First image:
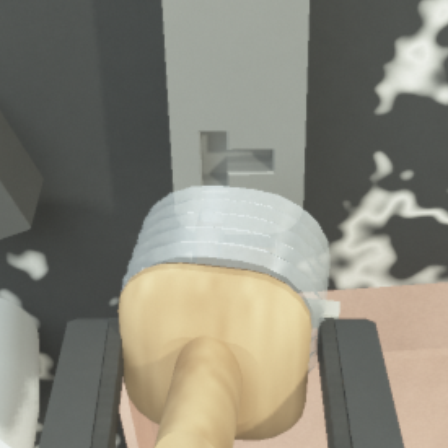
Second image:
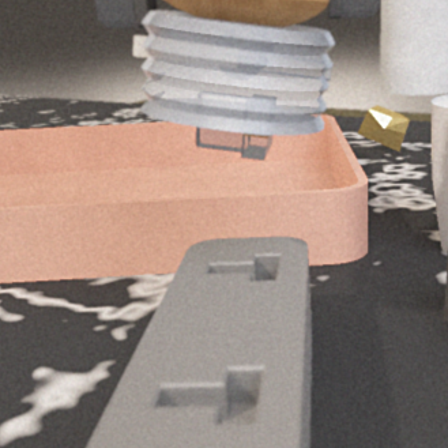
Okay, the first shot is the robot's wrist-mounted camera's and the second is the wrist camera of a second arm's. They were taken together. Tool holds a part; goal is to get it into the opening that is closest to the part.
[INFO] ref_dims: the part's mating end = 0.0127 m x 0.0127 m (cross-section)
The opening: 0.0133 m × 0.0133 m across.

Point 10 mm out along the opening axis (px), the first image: (238, 194)
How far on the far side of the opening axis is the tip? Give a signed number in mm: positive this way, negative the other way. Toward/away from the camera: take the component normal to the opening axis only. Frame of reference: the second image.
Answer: +0.2
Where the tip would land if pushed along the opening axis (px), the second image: (243, 266)
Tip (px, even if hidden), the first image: (239, 239)
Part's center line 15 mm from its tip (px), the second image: (239, 59)
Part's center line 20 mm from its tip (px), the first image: (220, 325)
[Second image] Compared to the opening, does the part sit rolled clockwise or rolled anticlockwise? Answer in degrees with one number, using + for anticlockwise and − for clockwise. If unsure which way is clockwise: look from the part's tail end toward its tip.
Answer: -1.6
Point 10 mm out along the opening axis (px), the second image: (238, 216)
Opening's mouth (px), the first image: (237, 162)
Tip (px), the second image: (233, 149)
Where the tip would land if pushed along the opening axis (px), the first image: (237, 163)
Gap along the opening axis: 22.2 mm
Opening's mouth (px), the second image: (242, 267)
